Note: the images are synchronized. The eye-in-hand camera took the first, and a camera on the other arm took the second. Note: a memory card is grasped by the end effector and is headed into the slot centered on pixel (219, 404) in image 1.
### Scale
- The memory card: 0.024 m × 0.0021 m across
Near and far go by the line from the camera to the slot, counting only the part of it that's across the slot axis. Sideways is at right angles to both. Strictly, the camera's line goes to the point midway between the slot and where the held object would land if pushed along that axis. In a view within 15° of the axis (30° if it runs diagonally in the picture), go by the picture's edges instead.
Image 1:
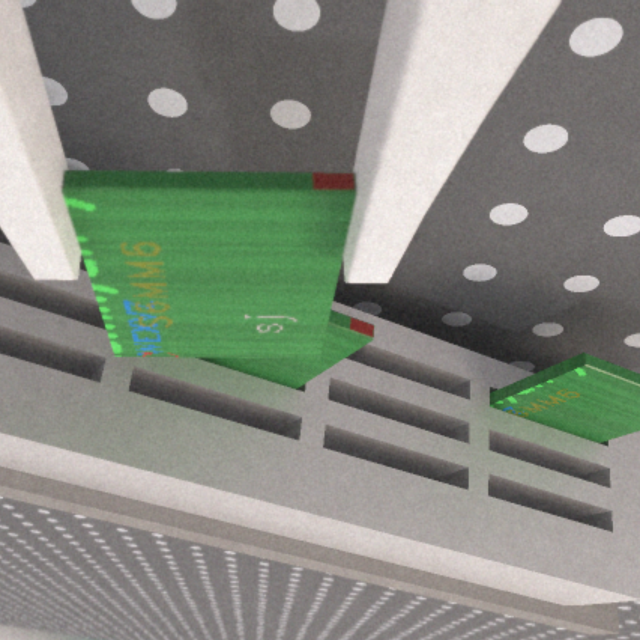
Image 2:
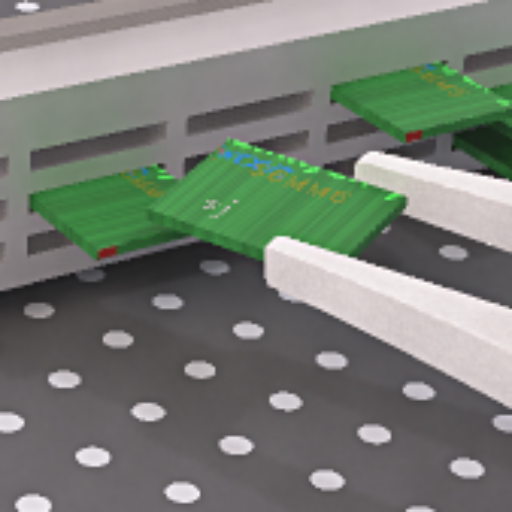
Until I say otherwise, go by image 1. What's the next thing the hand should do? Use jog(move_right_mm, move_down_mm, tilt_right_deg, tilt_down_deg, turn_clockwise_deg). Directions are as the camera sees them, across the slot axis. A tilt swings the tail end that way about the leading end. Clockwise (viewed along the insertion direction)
jog(6.6, 1.3, 24, 4, 7)
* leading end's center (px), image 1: [217, 350]
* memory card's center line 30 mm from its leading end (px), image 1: [209, 195]
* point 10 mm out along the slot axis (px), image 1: [249, 382]
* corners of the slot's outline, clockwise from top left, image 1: [133, 366], [302, 417], [299, 440], [128, 390]
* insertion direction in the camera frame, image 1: [-0.40, 0.33, 0.85]
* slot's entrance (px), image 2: [99, 146]
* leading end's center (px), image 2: [188, 177]
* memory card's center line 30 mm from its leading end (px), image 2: [357, 235]
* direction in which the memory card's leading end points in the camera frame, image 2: [-0.84, -0.32, 0.45]
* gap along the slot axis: 15.3 mm
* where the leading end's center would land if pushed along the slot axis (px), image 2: [135, 139]
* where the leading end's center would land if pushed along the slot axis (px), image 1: [174, 389]
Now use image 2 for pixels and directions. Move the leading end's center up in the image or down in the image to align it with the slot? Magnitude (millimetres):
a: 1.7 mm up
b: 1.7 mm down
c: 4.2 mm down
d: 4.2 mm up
c
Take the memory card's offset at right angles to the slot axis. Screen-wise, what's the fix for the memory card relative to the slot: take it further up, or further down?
Take it further down on the screen.
